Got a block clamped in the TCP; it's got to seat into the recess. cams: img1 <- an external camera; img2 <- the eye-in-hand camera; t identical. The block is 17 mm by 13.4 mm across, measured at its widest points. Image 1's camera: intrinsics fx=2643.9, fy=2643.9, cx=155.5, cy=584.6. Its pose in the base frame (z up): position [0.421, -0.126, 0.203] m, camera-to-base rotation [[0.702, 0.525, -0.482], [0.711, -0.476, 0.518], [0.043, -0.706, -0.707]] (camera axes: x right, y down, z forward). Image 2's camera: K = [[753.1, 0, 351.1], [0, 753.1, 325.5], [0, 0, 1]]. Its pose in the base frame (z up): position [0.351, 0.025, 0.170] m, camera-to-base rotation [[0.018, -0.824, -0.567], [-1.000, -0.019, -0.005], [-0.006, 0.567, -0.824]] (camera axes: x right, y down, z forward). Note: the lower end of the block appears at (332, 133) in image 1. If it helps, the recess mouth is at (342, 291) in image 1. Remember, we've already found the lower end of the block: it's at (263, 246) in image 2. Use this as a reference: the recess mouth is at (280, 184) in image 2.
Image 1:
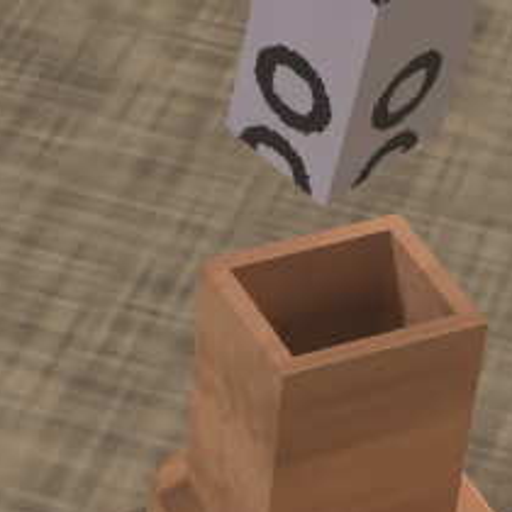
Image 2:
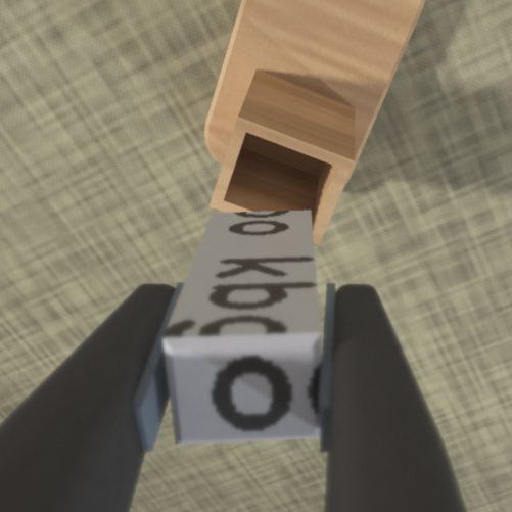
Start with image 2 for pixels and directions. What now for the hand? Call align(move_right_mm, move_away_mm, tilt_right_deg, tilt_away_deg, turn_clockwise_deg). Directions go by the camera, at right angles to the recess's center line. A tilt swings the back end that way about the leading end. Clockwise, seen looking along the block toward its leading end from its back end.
align(0.7, -5.3, -2, 12, 22)
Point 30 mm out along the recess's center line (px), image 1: (372, 37)
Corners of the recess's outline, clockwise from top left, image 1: (228, 268), (390, 229), (458, 314), (292, 357)
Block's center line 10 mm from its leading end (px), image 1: (352, 59)
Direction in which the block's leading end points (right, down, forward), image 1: [-0.13, 0.55, 0.82]
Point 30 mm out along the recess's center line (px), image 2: (264, 262)
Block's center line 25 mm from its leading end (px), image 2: (257, 297)
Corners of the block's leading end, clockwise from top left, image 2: (218, 216), (305, 214), (307, 276), (223, 278)
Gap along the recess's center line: 16 mm
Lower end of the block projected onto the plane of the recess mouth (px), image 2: (272, 208)
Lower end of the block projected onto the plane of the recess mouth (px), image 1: (318, 260)
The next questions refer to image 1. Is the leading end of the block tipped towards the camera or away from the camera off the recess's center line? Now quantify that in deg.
10° away
